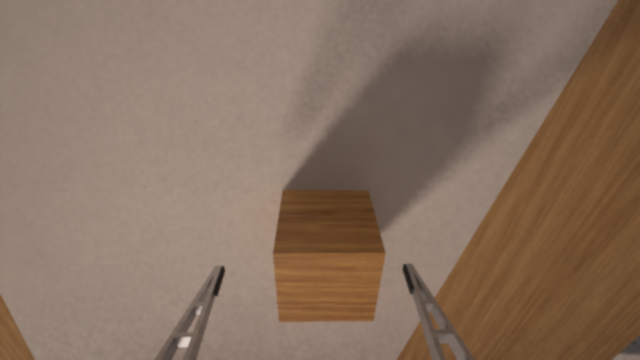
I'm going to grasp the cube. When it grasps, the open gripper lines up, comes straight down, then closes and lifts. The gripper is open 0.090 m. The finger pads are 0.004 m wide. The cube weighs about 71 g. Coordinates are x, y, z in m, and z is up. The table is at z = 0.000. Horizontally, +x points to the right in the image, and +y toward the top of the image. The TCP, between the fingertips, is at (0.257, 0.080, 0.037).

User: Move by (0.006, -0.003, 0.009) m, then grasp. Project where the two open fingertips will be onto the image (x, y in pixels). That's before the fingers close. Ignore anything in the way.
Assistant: (233, 286) and (417, 284)

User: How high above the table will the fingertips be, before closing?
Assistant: 0.045 m

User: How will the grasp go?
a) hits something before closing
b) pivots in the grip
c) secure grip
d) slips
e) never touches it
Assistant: c
